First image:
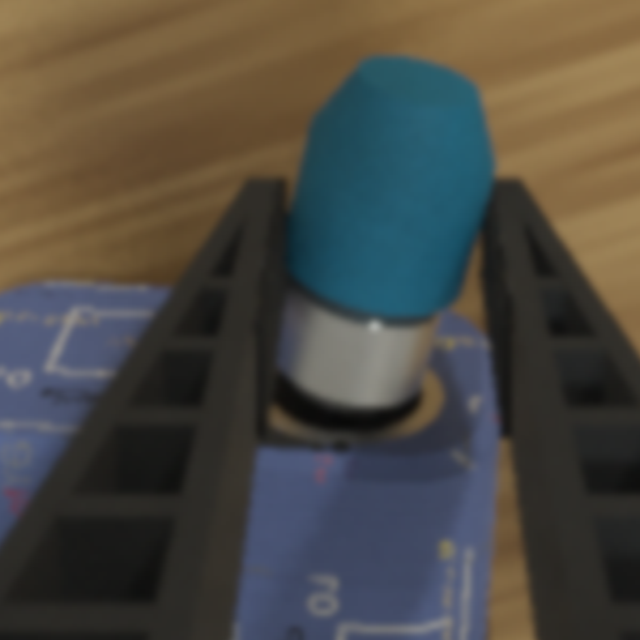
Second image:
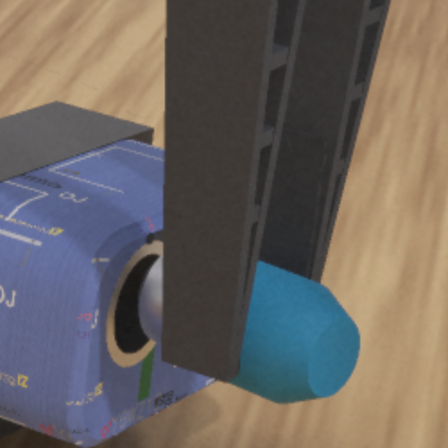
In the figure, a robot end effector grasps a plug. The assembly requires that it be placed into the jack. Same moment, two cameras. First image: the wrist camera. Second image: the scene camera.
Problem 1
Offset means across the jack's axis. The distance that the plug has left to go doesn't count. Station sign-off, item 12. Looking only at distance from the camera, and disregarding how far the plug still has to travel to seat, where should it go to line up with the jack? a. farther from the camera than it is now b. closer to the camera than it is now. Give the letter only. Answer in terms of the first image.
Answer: a
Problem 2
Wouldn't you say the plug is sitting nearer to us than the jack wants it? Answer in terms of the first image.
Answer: Yes
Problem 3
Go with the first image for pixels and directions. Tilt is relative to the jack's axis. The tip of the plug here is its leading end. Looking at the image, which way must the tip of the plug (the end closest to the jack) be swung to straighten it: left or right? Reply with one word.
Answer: right
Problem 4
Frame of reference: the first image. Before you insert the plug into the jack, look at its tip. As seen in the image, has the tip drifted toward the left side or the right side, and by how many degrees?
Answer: The left side, 10.8 degrees
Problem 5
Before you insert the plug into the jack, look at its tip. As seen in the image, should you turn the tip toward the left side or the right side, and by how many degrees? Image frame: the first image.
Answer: The right side, 10.8 degrees
